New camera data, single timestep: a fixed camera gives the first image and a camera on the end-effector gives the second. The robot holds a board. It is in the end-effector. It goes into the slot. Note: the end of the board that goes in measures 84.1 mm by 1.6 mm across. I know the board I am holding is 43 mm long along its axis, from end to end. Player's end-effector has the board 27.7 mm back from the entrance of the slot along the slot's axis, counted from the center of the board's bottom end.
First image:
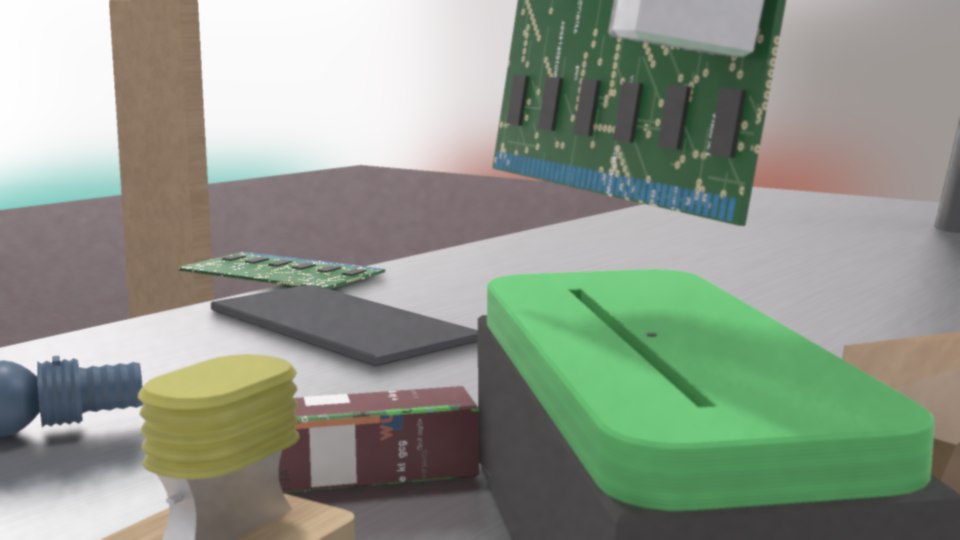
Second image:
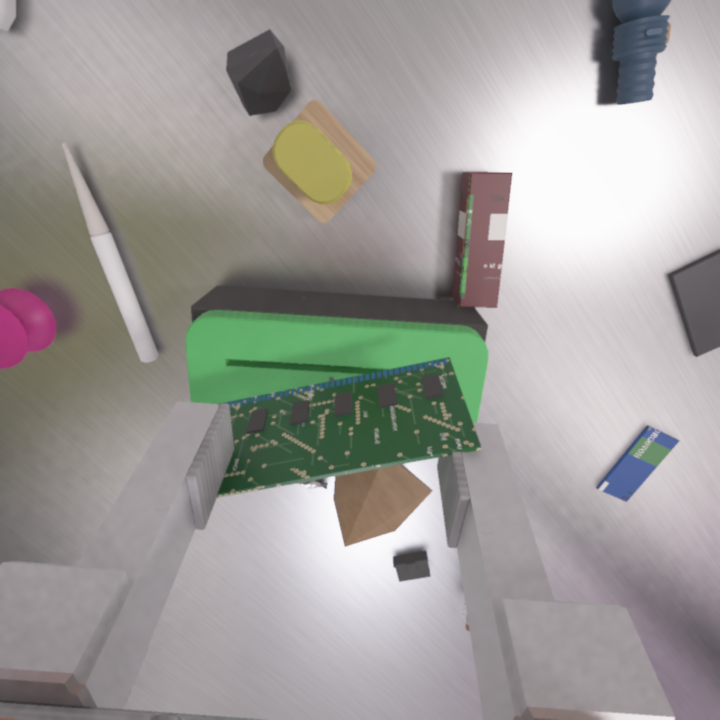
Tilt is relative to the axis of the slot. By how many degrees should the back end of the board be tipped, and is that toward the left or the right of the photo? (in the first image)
8°, toward the left.
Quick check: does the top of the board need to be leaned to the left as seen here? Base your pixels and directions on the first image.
Yes.
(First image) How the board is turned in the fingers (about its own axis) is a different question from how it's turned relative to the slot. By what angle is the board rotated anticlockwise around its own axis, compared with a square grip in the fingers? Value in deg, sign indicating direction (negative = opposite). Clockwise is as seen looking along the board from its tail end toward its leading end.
16
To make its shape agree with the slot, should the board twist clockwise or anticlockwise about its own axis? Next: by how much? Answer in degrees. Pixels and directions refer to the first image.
clockwise, 16 degrees
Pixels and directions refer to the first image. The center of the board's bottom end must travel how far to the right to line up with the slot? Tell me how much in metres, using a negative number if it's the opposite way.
0.0065
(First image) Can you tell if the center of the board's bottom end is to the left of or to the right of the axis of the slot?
left
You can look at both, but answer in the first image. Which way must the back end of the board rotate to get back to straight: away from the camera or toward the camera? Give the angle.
Toward the camera, 5°
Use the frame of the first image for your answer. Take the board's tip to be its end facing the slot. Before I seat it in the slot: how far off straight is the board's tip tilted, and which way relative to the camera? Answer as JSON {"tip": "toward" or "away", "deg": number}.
{"tip": "toward", "deg": 5}
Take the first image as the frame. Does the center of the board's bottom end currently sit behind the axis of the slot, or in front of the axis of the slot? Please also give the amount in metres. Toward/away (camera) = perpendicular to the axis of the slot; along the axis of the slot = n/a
in front, 0.0018 m
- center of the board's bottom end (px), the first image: [596, 192]
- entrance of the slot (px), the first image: [628, 336]
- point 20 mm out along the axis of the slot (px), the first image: [631, 232]
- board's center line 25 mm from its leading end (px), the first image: [619, 56]
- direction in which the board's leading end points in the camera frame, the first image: [-0.15, 0.98, 0.13]
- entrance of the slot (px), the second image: [331, 368]
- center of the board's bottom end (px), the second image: [327, 383]
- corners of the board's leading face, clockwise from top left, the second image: [215, 403], [443, 357], [444, 361], [217, 407]
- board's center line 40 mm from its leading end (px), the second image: [322, 468]
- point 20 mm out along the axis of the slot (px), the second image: [328, 391]
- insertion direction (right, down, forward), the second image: [0.01, -0.38, 0.92]
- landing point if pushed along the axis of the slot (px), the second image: [332, 353]
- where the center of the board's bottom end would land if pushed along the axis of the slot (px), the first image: [594, 338]
